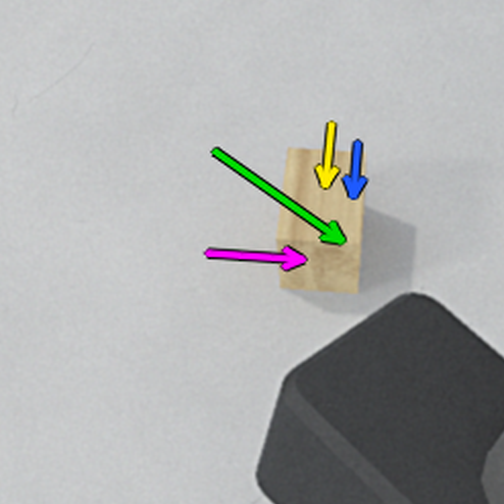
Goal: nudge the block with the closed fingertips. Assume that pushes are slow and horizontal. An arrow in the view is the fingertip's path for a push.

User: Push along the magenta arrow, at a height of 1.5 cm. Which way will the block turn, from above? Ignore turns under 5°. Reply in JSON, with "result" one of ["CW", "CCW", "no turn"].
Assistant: {"result": "CCW"}
